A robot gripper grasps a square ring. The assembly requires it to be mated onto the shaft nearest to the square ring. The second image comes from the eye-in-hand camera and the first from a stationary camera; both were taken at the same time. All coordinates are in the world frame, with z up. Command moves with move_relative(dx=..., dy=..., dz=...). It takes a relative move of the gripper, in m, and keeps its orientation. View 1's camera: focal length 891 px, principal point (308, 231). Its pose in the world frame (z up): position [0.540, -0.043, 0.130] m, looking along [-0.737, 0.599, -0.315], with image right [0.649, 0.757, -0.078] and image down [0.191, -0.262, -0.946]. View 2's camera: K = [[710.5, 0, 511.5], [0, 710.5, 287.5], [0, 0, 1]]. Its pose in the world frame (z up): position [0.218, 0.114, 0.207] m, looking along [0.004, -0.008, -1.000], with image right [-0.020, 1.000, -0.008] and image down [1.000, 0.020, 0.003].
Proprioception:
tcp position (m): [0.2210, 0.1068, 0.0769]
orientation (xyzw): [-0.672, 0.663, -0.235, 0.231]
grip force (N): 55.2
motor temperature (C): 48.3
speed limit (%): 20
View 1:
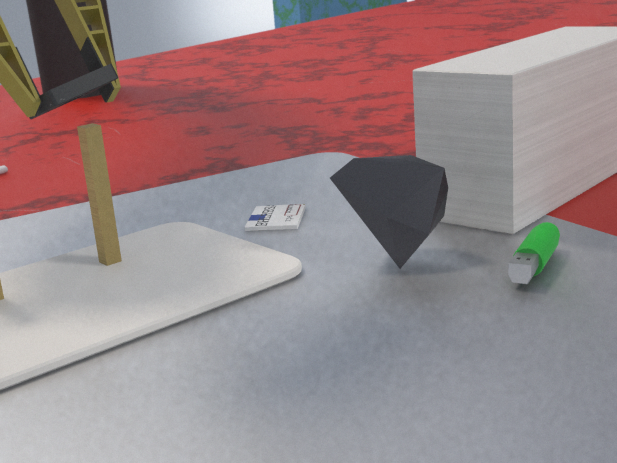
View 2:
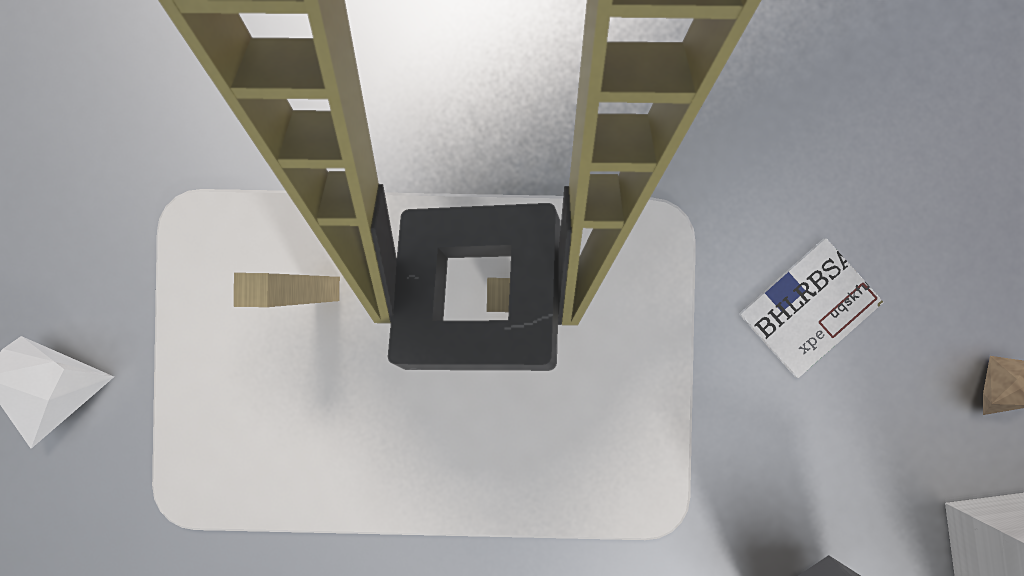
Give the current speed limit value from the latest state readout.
20%
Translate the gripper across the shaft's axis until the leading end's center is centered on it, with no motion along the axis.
move_relative(dx=0.0006, dy=0.0040, dz=0.0000)
